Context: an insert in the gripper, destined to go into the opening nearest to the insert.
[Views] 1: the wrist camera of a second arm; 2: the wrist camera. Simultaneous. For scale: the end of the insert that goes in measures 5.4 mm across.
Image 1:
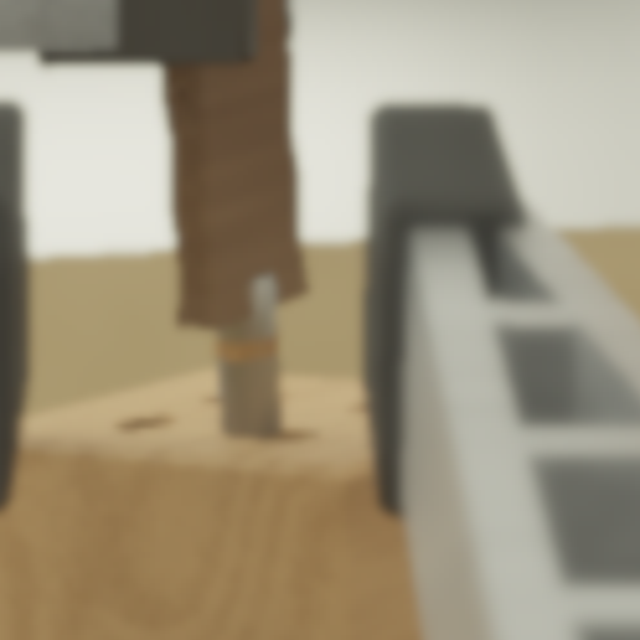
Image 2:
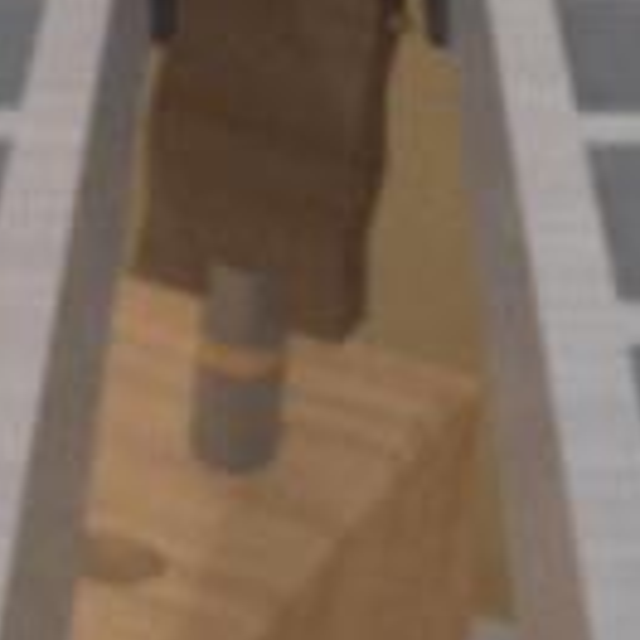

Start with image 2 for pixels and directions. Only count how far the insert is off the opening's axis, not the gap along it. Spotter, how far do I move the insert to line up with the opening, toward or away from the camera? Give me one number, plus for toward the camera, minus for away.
-3 mm

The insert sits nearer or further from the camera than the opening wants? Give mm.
Nearer, 3 mm.

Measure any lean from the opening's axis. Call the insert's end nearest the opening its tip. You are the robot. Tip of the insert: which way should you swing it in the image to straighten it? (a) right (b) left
a

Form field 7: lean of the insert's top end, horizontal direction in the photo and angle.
Right, 6°

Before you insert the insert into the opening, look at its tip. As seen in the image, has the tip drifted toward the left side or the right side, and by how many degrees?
The left side, 6 degrees
